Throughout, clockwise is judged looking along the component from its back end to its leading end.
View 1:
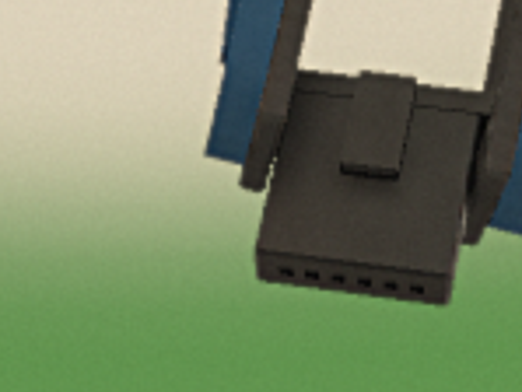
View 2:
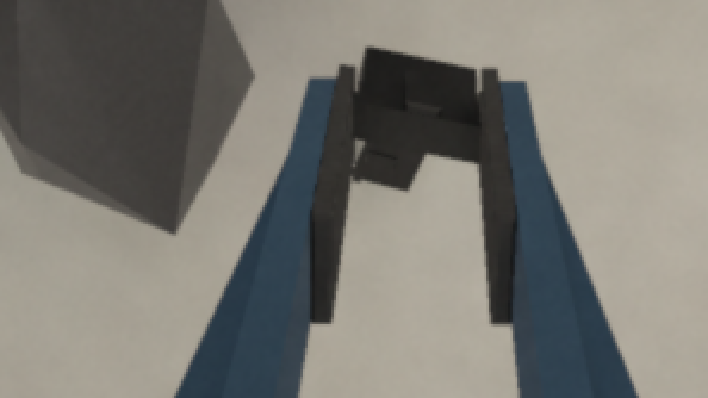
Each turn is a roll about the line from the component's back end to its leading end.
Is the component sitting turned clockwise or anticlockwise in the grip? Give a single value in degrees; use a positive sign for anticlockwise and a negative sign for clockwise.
-12
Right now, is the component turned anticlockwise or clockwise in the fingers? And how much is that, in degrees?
Clockwise, 12 deg
